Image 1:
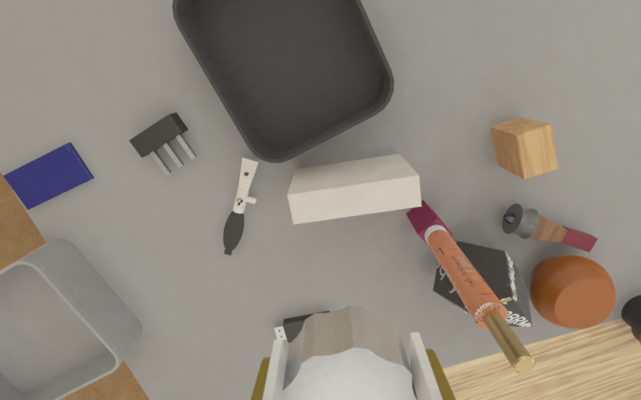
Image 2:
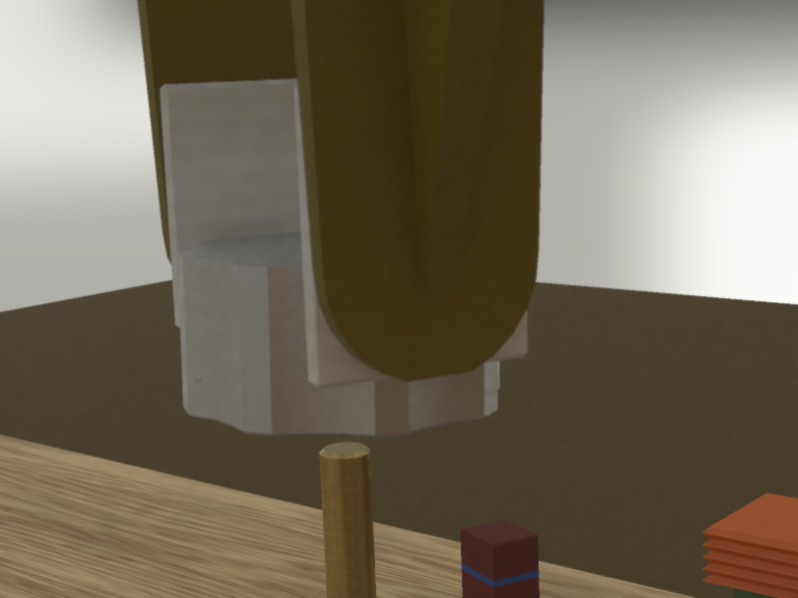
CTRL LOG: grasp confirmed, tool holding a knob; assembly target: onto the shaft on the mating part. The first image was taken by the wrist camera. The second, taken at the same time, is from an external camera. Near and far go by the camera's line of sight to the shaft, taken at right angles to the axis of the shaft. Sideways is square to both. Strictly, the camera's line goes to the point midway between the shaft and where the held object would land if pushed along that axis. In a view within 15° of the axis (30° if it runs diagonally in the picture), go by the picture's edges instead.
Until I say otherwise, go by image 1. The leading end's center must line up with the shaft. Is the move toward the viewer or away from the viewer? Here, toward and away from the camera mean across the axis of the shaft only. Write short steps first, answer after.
Image 1: leading end at (347, 354), shaft at (524, 366)
Image 2: leading end at (345, 399), shaft at (344, 447)
Let g be the gap along the axis, d the offset away from image 1's camera, and s the offset to the right in image 1
s ≈ -51.8 mm
In image 1 it looks -22.2 mm out along the axis: 0.74 g + 0.66 d + 0.14 s = -22.2
In image 2 it looks 0.3 mm across the axis (right is positive): 0.7 d - 0.71 s = 0.3
Solving: g = 26.3 mm, d = -52.1 mm
So: Away
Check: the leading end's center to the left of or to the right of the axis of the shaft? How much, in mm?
Left, 51.8 mm
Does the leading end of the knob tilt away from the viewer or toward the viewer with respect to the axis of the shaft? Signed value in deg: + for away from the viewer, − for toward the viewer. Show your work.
Leading end at (347, 354)
10 mm back along its center line: (349, 381)
If it were straight, that would be at (348, 381)
The difference has a component of 0.9 px away from the viewer
At about 3.11 px/mm, that's 0.9 / 3.11 = 0.3 mm
Its back end leans asin(0.3 / 10) = 2° that way, so its leading end points toward the viewer
So: -2
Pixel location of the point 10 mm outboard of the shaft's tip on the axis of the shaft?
(539, 387)
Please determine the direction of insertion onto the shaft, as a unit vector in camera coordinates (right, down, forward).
[0.02, -0.31, 0.95]
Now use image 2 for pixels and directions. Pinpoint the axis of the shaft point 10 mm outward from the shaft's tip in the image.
(341, 387)
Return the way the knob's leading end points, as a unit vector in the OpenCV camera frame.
[0.01, 0.99, 0.15]
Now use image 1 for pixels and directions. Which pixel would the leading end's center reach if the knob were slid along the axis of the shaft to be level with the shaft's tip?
(343, 303)
